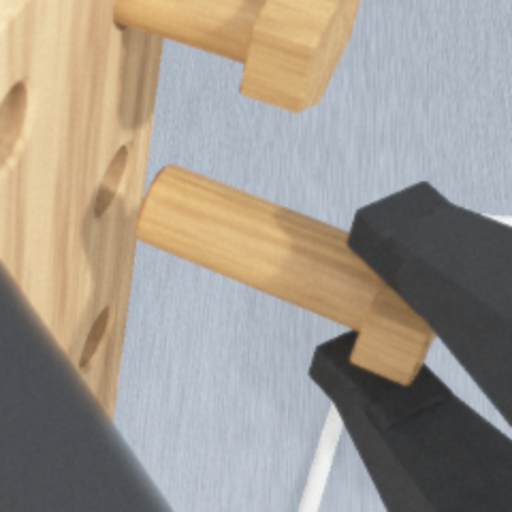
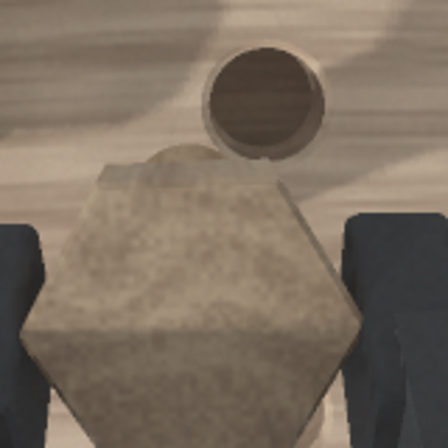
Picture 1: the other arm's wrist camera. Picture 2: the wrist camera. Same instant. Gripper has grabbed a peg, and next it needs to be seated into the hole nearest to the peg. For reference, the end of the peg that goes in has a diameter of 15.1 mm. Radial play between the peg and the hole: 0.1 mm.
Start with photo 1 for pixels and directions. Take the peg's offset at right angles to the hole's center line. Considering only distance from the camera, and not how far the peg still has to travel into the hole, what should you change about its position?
Move it farther from the camera
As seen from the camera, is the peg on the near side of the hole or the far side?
near
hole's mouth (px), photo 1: (114, 183)
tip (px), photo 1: (151, 200)
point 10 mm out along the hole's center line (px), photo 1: (161, 201)
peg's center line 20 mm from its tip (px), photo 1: (255, 242)
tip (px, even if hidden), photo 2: (189, 204)
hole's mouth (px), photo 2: (267, 105)
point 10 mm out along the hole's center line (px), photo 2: (271, 112)
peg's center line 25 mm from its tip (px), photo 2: (190, 248)
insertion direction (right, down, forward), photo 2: [-0.01, -0.32, 0.95]
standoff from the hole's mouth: 12.0 mm
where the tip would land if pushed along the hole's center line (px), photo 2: (191, 188)
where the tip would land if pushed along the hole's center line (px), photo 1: (92, 178)
